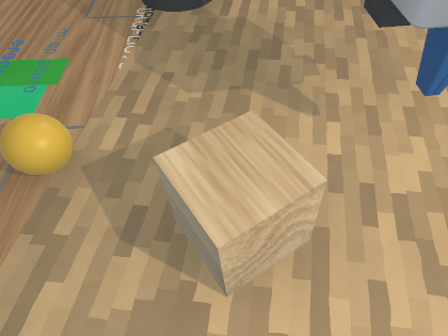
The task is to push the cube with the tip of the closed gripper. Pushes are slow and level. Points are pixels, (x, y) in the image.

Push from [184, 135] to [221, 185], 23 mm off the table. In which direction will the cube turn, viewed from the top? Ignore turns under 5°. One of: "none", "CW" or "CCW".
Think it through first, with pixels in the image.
In the image, it goes mostly down.
The center of mass is at [240, 202]. Projected to the push's height, it's at [240, 210].
The push's line passes through the center of mass.
Pushing down, through the center of mass, slides it with almost no turn.
Answer: none
